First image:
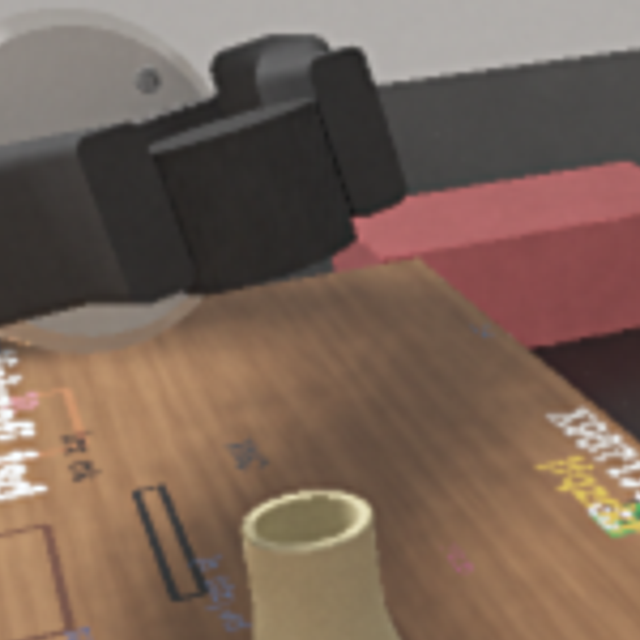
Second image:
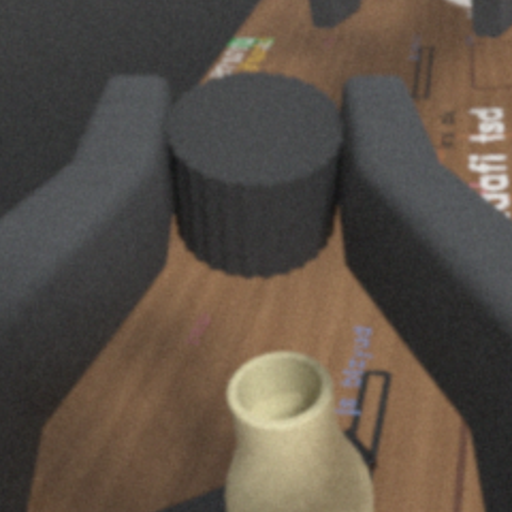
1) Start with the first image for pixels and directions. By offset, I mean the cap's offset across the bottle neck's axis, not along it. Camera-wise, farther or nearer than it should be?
Nearer
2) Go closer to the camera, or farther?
Farther.
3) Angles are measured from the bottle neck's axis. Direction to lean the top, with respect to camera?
Toward the camera.
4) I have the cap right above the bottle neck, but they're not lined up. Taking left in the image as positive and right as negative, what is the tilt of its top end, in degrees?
11°
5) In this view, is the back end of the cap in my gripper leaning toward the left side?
Yes
